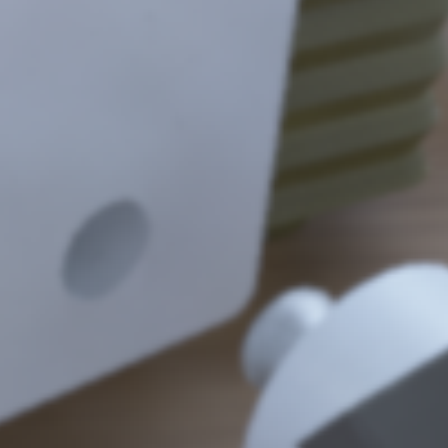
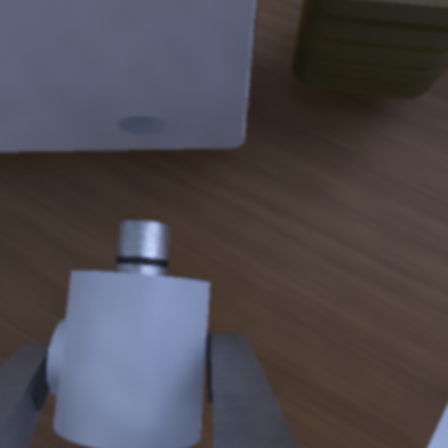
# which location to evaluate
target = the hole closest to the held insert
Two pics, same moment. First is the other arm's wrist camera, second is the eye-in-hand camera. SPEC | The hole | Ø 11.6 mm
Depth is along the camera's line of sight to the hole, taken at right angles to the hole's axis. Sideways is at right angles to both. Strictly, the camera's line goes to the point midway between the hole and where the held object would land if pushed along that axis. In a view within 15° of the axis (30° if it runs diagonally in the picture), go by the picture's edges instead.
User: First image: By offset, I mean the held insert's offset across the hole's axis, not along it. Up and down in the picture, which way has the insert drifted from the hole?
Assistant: Up
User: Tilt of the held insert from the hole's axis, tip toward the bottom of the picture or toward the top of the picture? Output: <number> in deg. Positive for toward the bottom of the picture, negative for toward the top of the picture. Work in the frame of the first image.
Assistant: -2.1
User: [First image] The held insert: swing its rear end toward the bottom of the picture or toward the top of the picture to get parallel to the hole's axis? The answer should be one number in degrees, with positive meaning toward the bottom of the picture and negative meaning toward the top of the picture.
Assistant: -2.1
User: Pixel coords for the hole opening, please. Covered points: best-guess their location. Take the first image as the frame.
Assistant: [106, 250]
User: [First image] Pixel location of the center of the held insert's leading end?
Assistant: [284, 335]
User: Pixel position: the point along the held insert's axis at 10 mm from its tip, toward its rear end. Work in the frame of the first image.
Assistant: [355, 393]
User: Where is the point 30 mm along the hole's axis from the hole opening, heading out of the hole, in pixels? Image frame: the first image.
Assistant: [314, 406]
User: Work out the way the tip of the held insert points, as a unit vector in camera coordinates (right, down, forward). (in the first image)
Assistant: [-0.55, -0.50, 0.66]
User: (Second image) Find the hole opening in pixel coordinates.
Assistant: [143, 126]
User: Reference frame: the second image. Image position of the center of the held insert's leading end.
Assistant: [145, 224]
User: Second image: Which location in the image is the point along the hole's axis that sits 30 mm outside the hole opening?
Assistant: [137, 258]
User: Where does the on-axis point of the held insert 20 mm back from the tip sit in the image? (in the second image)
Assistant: [136, 322]
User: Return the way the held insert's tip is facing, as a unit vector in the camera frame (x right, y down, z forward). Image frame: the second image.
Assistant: [0.08, -0.98, 0.19]
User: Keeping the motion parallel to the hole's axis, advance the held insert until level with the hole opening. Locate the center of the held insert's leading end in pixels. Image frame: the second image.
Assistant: [149, 120]
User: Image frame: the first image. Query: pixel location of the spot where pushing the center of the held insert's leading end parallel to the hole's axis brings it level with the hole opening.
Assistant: [124, 219]
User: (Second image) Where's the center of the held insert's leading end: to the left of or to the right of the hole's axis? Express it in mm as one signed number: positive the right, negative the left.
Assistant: 1.4
